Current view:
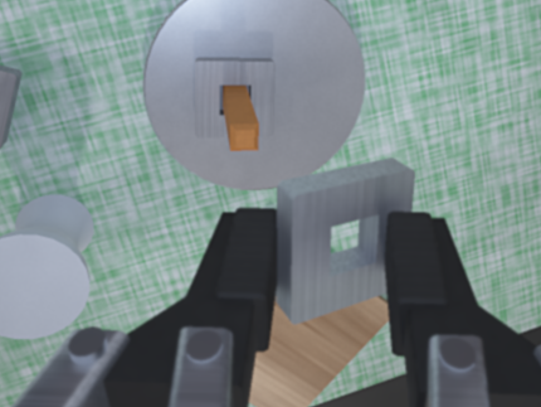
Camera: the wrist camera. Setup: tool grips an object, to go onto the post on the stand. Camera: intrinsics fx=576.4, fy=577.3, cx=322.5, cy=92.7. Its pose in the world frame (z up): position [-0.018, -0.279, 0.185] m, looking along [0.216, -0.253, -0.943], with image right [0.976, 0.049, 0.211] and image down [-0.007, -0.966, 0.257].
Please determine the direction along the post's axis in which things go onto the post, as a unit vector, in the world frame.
[0.00, 0.00, -1.00]
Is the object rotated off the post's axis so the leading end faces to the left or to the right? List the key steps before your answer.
Leading end at (336, 229)
10 mm back along its center line: (367, 257)
If it were straight, that would be at (350, 258)
The difference has a component of 16.3 px to the right
At about 6.05 px/mm, that's 16.3 / 6.05 = 2.7 mm
Its tail end leans asin(2.7 / 10) = 16° that way, so its leading end points to the left
Final answer: Left
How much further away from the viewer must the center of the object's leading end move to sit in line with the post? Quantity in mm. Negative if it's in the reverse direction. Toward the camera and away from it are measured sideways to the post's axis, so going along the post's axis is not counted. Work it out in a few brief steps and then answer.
Leading end at (336, 229), post at (245, 139)
Gap along the axis ≈ 44.6 mm
Pushed straight on, it lands at (295, 144)
Its miss has a component of 23.2 px away from the viewer
Scale that way ≈ 3.73 px/mm
Offset = 23.2 / 3.73 = 6.2 mm
Final answer: -6.2
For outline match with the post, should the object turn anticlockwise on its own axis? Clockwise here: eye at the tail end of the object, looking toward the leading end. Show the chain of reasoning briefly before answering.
Across its leading end, its midline runs from (275, 245) to (391, 214)
Matched to the post, that would run from (275, 243) to (390, 216)
So it's rolled about 2° anticlockwise
Final answer: No
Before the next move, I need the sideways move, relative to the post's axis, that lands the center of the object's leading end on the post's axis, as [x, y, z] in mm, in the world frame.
[-12.8, 1.9, 0.0]
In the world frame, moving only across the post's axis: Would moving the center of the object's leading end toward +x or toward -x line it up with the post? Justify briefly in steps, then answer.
Move to the right ≈ -11.3 mm, along [0.94, 0.35, 0.00]
Move away from the viewer ≈ -6.2 mm, along [0.35, -0.94, 0.00]
x: -11.3 × 0.94 + -6.2 × 0.35 = -12.8 mm
Final answer: -x
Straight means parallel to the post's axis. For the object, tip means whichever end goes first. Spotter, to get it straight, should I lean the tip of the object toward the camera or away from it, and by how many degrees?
Away from the camera, 7°
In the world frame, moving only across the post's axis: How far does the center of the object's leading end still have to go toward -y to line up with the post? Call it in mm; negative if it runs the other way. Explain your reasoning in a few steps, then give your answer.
Move to the right ≈ -11.3 mm, along [0.94, 0.35, 0.00]
Move away from the viewer ≈ -6.2 mm, along [0.35, -0.94, 0.00]
y: -11.3 × 0.35 + -6.2 × -0.94 = 1.9 mm
Final answer: -1.9
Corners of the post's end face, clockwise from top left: (235, 130), (254, 130), (254, 147), (235, 148)
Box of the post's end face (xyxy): [235, 130, 254, 148]
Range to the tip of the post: 14.5 cm
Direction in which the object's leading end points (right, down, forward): [-0.49, -0.27, 0.83]
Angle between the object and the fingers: 33°
